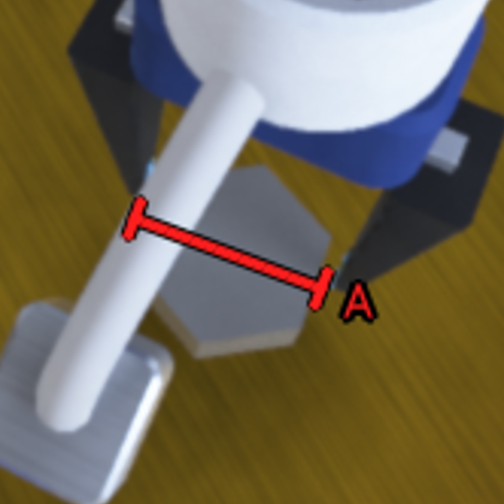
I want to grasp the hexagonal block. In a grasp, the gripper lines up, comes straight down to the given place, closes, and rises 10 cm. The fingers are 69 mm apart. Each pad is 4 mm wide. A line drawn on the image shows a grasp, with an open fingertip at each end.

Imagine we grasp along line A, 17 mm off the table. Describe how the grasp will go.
It's held firmly, and lifts cleanly.
